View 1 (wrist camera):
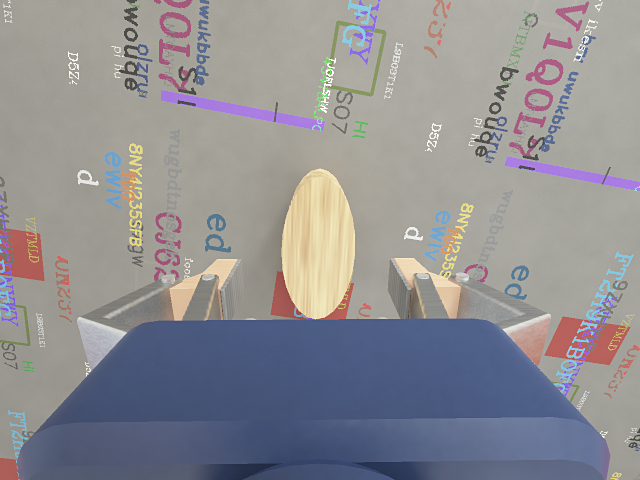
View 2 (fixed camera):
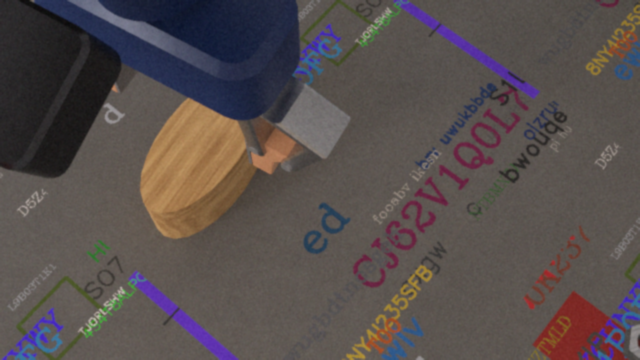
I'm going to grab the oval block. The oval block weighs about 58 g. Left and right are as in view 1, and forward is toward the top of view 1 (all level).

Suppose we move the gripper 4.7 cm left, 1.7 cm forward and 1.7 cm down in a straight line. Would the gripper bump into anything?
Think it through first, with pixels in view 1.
Path of the gripper's tip: [316, 274] to [220, 228]
Height above the table: 6.8 cm to 5.1 cm
Nothing is in the way.
Answer: No
